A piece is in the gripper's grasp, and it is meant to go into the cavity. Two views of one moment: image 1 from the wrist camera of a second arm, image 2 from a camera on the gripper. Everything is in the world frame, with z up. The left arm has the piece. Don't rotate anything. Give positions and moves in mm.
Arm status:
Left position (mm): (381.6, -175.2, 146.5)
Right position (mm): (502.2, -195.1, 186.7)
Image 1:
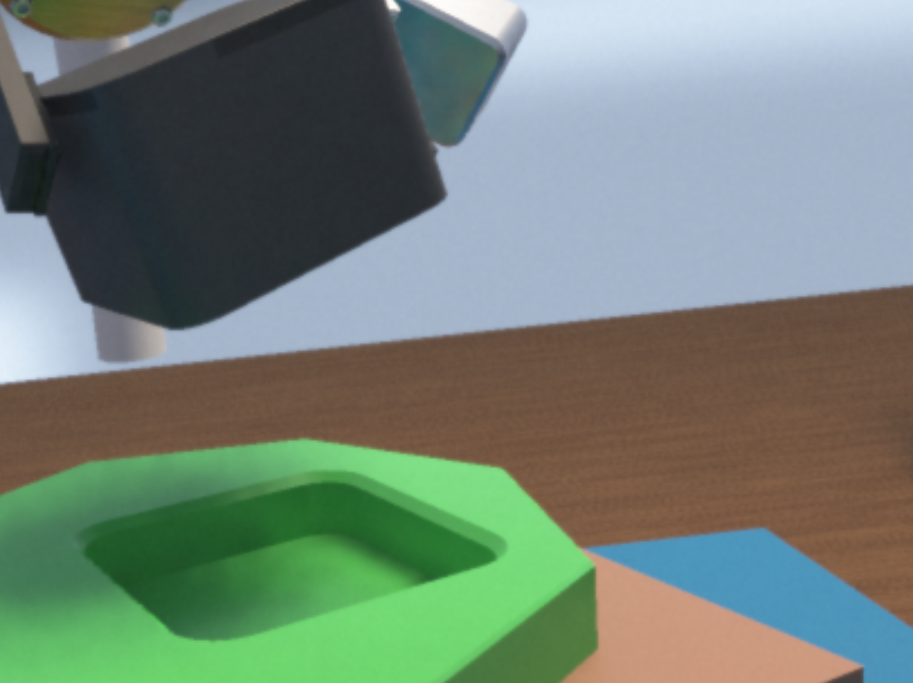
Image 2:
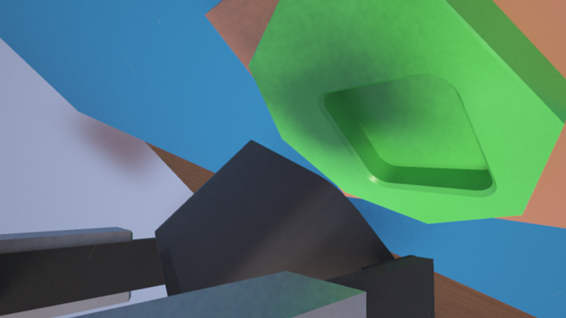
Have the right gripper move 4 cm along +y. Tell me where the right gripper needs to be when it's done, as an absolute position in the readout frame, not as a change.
(502.2, -155.1, 186.7)

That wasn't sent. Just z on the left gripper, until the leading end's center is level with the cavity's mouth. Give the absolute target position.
(381.6, -175.2, 95.9)
